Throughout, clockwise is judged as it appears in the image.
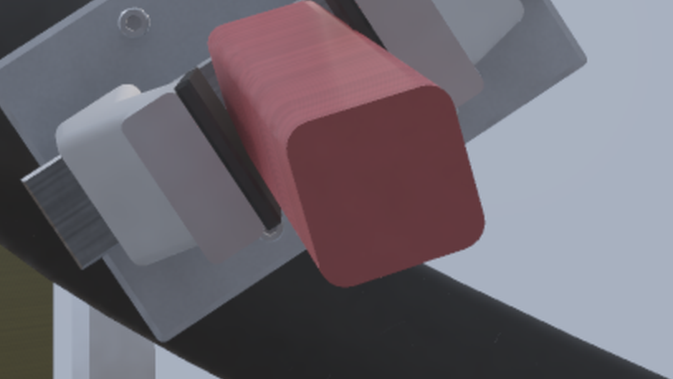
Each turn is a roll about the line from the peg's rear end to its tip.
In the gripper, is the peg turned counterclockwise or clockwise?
Clockwise

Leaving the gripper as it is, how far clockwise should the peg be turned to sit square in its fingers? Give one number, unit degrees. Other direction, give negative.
-17

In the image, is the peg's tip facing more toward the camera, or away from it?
Toward
